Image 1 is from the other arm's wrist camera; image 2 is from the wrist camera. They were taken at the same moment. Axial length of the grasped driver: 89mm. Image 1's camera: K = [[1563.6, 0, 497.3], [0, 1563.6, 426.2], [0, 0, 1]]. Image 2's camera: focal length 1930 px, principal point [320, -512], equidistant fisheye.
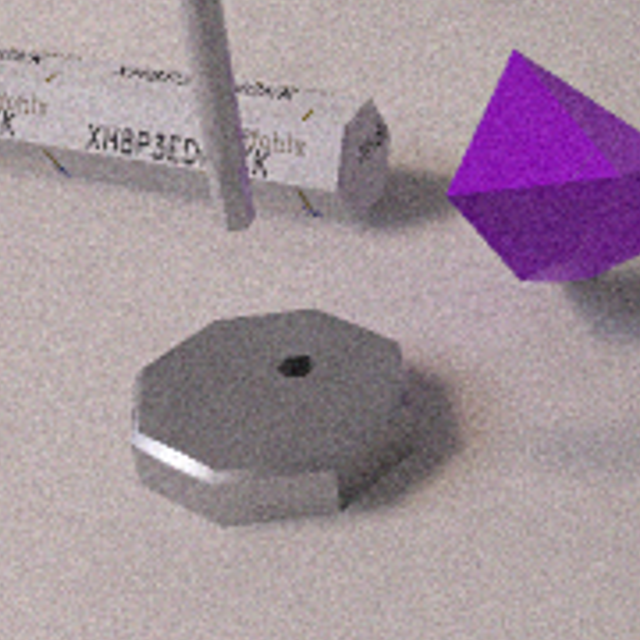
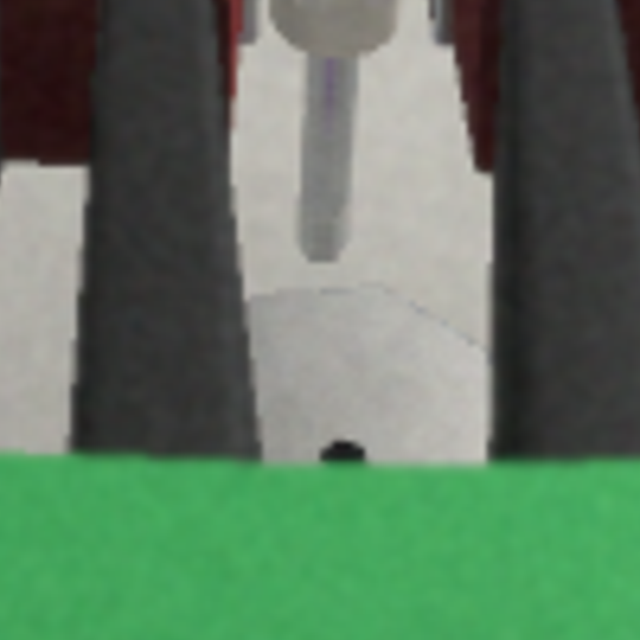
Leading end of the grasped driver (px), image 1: [236, 223]
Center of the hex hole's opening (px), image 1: [296, 366]
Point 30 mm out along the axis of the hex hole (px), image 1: [271, 199]
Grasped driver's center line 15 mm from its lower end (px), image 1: [220, 127]
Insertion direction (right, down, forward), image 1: [0.05, 0.78, 0.62]
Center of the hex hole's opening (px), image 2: [344, 459]
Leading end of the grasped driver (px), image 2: [321, 246]
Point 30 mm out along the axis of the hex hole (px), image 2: [364, 329]
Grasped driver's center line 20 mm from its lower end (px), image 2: [328, 135]
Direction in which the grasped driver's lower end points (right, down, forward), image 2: [-0.03, 0.86, 0.51]
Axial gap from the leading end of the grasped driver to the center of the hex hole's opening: 32 mm
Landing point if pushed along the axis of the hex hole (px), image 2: [305, 392]
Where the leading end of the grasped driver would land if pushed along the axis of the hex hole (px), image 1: [267, 407]
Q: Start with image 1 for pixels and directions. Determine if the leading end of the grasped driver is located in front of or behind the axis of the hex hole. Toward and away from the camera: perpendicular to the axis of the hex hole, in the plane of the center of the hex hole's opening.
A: In front
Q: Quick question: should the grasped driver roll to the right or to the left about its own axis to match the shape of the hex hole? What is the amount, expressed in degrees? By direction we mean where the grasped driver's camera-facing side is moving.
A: Unclear from this view: somewhere between 21° left and 13° right. I'd look again from closer, or from another side.
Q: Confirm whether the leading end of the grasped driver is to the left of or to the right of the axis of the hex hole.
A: Left
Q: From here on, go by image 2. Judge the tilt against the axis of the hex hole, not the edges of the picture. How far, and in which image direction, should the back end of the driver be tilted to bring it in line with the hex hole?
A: 2° to the right
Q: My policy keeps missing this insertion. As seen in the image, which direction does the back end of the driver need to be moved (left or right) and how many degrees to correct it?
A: Right, 2 degrees
